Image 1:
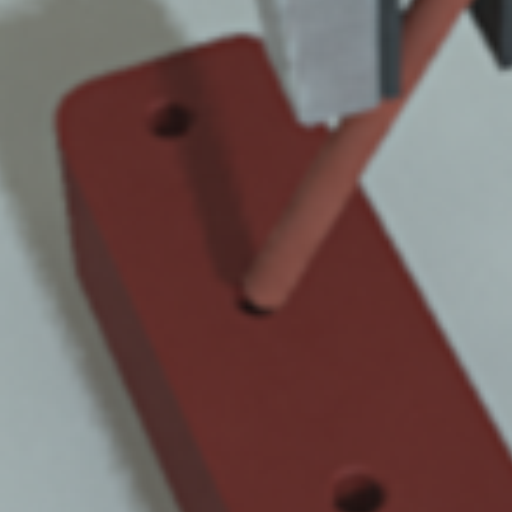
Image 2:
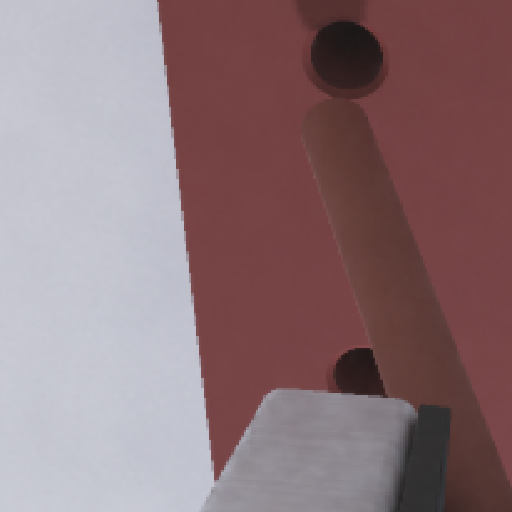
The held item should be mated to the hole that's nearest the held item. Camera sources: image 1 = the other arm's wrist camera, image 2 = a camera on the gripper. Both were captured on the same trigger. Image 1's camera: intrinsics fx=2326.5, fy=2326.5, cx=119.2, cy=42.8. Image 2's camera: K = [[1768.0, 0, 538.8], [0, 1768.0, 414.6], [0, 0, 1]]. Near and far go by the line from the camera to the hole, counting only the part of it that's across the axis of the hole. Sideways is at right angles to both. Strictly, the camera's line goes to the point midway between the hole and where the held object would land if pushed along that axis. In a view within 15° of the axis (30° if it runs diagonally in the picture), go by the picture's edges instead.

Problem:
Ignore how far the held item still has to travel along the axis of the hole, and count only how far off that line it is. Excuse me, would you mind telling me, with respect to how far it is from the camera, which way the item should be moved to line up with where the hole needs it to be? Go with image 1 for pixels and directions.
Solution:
Farther from the camera
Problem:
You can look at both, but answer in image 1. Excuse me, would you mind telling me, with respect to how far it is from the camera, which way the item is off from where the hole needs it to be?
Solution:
Too near the camera
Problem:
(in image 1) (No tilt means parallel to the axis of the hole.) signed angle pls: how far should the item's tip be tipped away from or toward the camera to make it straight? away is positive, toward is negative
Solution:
-2°
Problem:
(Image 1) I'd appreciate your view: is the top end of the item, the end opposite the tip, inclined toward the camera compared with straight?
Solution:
Yes
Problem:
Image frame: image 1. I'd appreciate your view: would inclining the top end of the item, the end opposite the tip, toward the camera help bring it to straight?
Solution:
No
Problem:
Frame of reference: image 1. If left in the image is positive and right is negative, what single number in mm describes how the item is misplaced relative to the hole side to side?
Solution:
-1 mm
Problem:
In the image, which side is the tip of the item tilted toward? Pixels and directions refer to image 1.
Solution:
Left
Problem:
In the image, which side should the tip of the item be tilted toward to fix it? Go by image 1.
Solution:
Right
